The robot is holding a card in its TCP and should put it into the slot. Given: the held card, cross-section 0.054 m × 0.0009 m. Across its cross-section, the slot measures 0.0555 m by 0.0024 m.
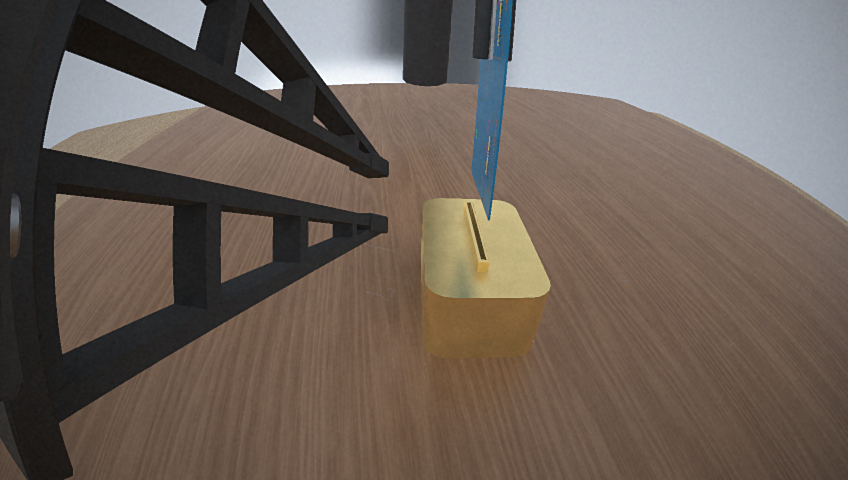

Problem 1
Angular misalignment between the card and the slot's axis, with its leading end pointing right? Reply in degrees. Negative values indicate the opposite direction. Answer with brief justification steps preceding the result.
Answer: Leading end at [479, 192]
50 mm back along its center line: [489, 86]
If it were straight, that would be at [489, 86]
The difference has a component of 0.0 px left
At about 2.38 px/mm, that's 0.0 / 2.38 = 0.0 mm
Its rear end leans asin(0.0 / 50) = 0° that way
=> 0

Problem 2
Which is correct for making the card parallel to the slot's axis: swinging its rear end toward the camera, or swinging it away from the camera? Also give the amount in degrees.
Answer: 0 deg

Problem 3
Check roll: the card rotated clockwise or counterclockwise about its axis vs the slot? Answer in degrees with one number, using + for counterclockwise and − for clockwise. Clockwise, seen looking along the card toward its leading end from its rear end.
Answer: 0
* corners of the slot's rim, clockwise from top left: [466, 202], [470, 202], [486, 259], [480, 259]
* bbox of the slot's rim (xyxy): [466, 202, 486, 259]
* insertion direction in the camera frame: [-0.03, 0.85, 0.53]
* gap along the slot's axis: 18.7 mm
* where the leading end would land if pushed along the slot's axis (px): [475, 227]
